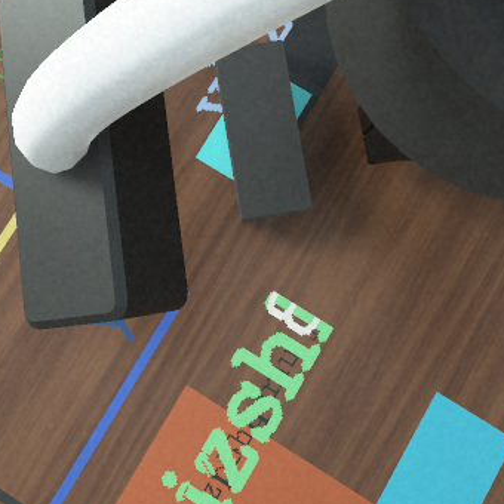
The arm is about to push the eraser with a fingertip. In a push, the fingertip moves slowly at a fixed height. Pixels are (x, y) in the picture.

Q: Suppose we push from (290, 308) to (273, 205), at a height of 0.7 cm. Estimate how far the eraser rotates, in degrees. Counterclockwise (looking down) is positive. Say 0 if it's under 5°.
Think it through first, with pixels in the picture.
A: In the picture, it goes mostly up.
The center of mass is at (261, 131).
The push's line passes through the center of mass.
Pushing up, through the center of mass, slides it with almost no turn.
Answer: 0
